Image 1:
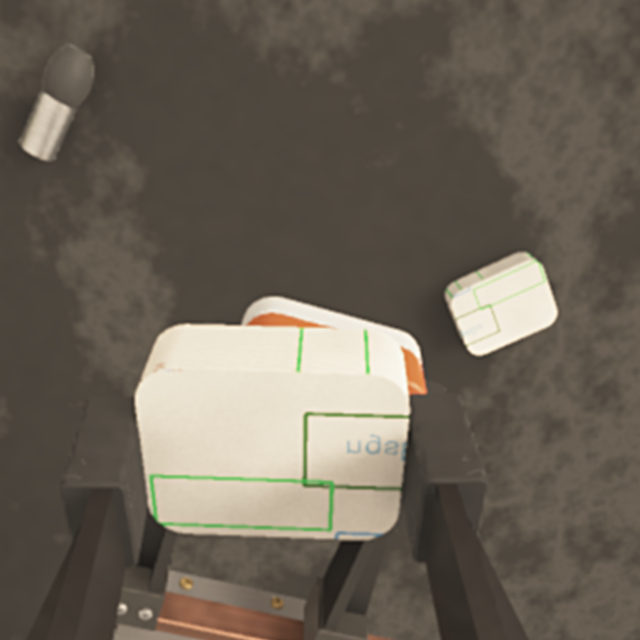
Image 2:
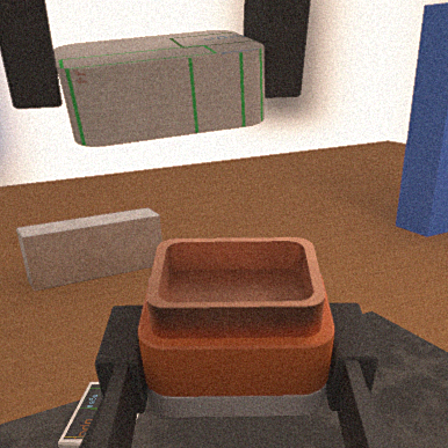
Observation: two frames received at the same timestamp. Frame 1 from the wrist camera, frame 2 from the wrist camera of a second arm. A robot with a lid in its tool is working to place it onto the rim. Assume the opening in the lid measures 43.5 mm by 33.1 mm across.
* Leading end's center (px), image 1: (277, 410)
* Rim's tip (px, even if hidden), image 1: (320, 449)
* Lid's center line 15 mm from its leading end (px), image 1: (272, 455)
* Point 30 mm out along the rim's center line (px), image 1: (321, 534)
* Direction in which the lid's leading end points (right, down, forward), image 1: [0.06, -0.58, 0.81]
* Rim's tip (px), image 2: (235, 269)
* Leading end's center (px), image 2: (164, 117)
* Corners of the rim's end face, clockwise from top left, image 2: (158, 238), (311, 237), (328, 305), (143, 307)
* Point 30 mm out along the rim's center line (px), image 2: (234, 152)
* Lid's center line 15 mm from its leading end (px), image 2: (155, 52)
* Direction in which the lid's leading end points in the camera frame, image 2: [0.04, 0.79, 0.61]
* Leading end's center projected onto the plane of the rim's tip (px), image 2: (173, 218)
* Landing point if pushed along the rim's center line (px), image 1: (282, 334)

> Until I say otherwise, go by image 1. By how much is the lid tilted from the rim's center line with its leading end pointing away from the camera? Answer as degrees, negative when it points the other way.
2.4

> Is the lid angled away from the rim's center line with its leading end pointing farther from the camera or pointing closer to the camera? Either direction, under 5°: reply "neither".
neither

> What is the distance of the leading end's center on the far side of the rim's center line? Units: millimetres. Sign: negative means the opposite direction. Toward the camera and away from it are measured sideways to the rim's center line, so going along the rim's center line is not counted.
-32.3

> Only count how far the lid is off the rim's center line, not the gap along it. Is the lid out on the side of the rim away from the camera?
No

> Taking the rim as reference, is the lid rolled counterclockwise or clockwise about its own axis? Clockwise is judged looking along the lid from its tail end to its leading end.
Counterclockwise

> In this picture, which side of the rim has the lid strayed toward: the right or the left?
It has strayed toward the left.

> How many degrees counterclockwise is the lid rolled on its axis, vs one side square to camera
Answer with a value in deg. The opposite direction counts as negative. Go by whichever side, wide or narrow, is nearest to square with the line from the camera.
5.9

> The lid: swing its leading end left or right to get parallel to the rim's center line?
Left

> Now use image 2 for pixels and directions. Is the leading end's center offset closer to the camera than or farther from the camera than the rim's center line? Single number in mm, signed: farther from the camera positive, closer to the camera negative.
29.6

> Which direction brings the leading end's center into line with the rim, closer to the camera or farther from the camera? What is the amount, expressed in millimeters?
Closer, 29.6 mm
